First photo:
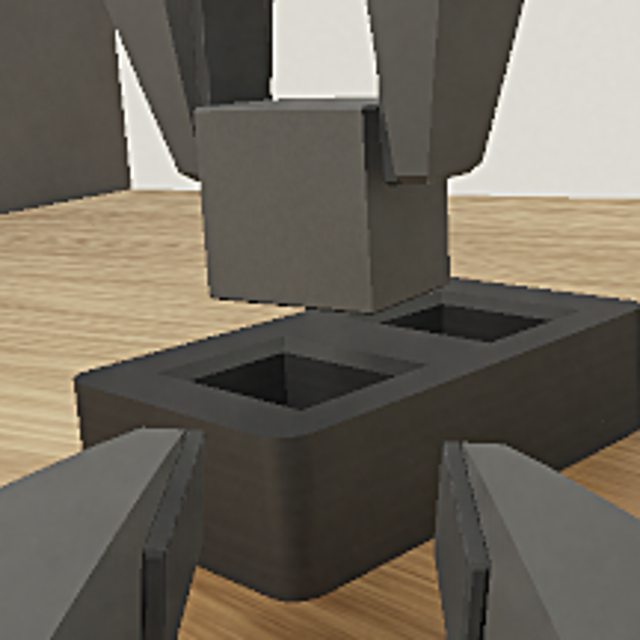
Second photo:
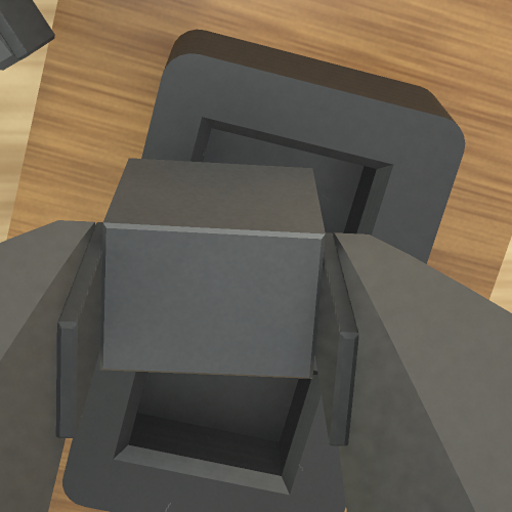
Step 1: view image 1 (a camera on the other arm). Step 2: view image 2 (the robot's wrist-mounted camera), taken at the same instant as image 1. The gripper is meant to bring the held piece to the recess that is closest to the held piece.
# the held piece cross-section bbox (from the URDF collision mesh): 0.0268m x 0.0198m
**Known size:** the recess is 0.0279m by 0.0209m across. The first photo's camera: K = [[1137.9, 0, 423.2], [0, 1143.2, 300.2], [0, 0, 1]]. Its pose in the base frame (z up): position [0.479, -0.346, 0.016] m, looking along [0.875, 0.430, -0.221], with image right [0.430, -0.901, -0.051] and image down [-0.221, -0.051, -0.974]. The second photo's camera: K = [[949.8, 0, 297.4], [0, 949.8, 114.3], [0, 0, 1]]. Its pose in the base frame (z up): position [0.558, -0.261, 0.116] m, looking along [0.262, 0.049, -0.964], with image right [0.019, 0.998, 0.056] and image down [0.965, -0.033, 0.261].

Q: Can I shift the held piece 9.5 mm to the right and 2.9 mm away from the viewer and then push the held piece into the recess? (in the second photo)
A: Not yet. Turn the held piece 11 degrees clockwise, as seen from its tail end. Then make that move, and slide it straight in.
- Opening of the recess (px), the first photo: (291, 368)
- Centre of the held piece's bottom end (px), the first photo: (331, 292)
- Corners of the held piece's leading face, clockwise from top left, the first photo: (214, 299), (297, 273), (446, 285), (371, 315)
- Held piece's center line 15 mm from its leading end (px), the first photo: (324, 183)
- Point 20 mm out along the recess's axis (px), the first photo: (280, 233)
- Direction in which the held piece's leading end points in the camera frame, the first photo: [0.04, 0.97, 0.22]
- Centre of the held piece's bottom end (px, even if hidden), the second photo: (217, 225)
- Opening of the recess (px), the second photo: (278, 211)
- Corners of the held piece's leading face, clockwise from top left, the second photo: (132, 160), (308, 170), (299, 286), (128, 278)
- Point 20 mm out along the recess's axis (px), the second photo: (283, 262)
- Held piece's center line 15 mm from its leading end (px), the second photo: (214, 267)
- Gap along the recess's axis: 12.6 mm
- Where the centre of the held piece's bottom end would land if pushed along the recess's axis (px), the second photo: (219, 196)
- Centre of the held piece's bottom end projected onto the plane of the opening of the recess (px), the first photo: (337, 380)
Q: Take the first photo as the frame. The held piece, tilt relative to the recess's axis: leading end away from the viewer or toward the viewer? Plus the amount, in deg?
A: 0 degrees
